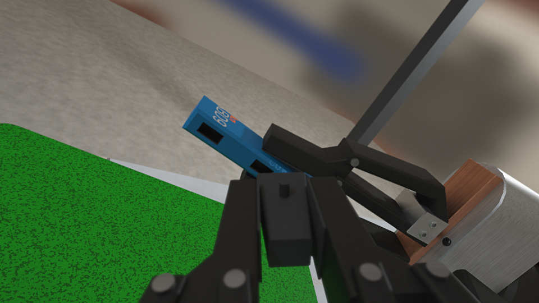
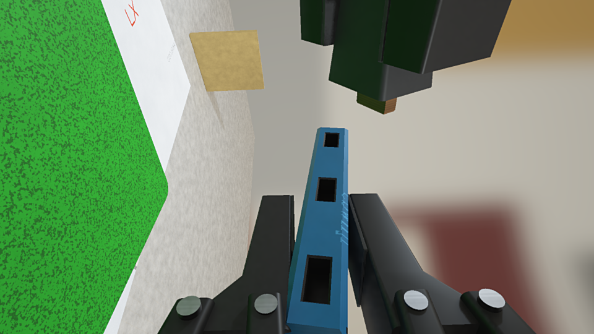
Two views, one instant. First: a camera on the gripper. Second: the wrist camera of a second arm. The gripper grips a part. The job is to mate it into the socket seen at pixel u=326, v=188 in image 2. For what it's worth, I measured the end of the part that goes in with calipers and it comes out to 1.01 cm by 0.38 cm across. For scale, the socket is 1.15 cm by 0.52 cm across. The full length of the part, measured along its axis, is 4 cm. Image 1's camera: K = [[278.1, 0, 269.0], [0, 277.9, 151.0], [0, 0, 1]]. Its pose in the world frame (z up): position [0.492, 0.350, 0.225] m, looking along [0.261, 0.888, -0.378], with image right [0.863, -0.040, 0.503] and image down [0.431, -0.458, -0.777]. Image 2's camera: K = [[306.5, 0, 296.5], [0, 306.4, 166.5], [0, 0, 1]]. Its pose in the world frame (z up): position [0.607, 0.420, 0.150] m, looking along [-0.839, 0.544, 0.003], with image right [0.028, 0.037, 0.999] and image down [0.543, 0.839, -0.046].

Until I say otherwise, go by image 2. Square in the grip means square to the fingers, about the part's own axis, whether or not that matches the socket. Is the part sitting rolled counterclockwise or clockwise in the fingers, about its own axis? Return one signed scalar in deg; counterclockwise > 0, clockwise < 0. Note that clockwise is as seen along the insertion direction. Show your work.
Across its tip, its midline runs from [362, 101] to [388, 112]
Square in the fingers, that would run from [362, 101] to [388, 112]
So it's rolled about 0°
So: 0

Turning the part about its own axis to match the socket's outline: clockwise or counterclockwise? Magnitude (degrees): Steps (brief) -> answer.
Across its tip, its midline runs from [362, 101] to [388, 112]
Matched to the socket, that would run from [373, 100] to [376, 114]
So it's rolled about 40° counterclockwise
So: clockwise, 40°

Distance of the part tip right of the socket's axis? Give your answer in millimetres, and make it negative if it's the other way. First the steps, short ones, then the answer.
Tip at [374, 106], socket at [326, 188]
Gap along the axis ≈ 27.2 mm
Pushed straight in, it lands at [364, 190]
Its miss has a component of 38.4 px right
Scale that way ≈ 3.28 px/mm
Offset = 38.4 / 3.28 = 11.7 mm
So: 11.7

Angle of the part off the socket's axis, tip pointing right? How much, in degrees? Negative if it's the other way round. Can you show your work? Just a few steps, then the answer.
Tip at [374, 106]
10 mm back along its center line: [379, 67]
If it were straight, that would be at [379, 67]
The difference has a component of 0.0 px left
At about 4.27 px/mm, that's 0.0 / 4.27 = 0.0 mm
Its back end leans asin(0.0 / 10) = 0° that way
So: 0

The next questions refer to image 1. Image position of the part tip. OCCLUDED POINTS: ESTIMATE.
[279, 182]

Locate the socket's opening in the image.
[261, 169]

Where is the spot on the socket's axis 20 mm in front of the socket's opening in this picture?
[262, 190]

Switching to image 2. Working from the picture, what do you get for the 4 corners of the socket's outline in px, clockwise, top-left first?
[319, 177], [335, 178], [334, 201], [316, 199]

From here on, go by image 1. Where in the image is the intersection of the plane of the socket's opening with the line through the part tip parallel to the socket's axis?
[275, 153]

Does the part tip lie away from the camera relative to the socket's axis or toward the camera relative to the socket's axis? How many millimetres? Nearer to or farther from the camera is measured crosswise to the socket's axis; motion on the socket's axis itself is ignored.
toward, 8.6 mm
